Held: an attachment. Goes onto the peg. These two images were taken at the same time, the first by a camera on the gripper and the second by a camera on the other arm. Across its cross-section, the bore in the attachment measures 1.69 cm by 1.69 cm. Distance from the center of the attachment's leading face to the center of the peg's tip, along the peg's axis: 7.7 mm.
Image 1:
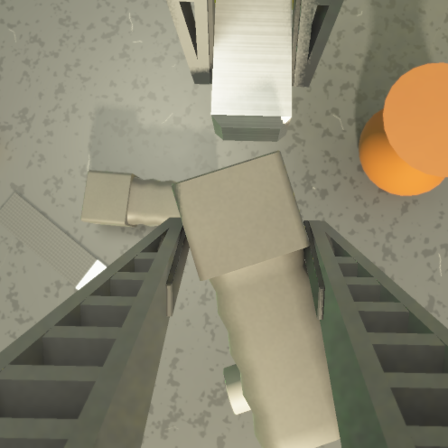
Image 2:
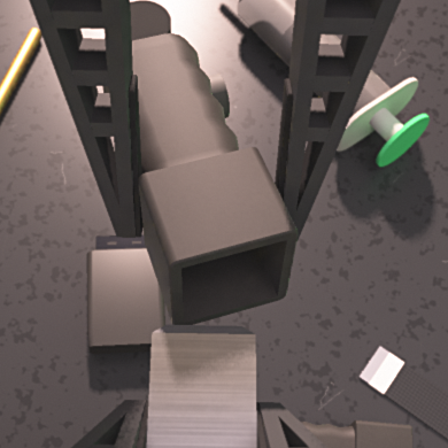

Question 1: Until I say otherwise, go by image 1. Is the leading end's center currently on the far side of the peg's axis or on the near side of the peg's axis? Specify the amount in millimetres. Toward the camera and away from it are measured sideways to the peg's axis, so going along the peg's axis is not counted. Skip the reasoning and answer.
4.2 mm to the near side
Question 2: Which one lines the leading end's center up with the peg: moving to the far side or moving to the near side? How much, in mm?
4.2 mm to the far side
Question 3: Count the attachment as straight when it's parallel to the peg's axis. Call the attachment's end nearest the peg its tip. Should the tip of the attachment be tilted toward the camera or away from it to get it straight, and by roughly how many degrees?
Away from the camera, 9°
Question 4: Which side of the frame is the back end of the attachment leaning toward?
Right
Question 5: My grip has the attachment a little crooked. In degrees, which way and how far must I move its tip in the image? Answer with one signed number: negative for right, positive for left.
-19°
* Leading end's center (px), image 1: (226, 167)
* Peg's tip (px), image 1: (250, 134)
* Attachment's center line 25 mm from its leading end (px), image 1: (265, 291)
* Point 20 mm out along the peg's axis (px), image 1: (248, 232)
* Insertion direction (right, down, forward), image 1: [0.02, -0.97, 0.24]
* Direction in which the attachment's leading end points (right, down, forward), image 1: [-0.30, -0.95, 0.07]
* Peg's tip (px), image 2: (203, 337)
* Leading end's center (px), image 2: (233, 283)
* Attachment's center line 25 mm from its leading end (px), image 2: (186, 169)
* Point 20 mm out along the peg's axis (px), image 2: (205, 226)
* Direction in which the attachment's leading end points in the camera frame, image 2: [0.31, 0.81, -0.50]
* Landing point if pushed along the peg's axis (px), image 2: (232, 329)
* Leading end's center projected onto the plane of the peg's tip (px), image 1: (228, 129)
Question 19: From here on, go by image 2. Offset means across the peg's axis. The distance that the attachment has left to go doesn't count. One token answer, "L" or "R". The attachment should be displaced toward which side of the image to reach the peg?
L
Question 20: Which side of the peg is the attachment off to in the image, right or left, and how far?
Right, 4.6 mm
